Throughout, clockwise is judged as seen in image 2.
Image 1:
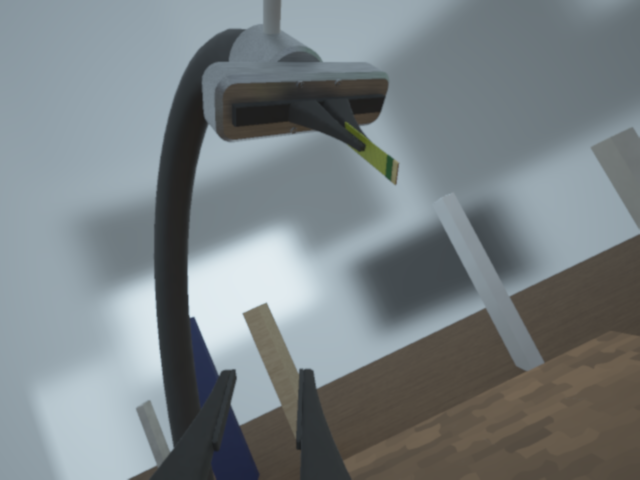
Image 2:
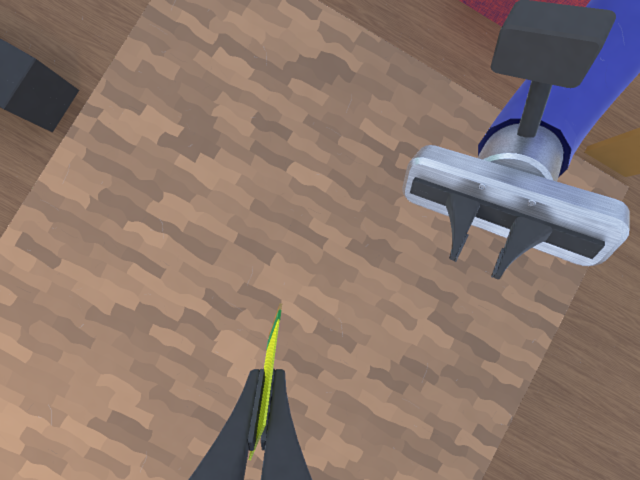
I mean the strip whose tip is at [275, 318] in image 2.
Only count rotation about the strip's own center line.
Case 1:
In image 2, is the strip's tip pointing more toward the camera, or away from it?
away
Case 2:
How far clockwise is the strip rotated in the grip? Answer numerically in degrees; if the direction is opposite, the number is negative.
19
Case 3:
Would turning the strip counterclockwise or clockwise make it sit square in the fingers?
counterclockwise
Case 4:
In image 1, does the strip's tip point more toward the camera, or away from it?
toward
